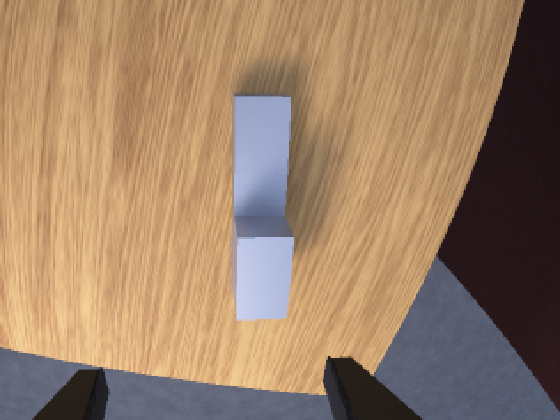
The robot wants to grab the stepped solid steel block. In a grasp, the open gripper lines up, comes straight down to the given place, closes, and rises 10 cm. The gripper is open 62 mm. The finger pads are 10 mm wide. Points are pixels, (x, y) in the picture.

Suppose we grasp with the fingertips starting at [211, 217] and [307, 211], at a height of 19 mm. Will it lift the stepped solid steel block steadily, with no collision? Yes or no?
Yes
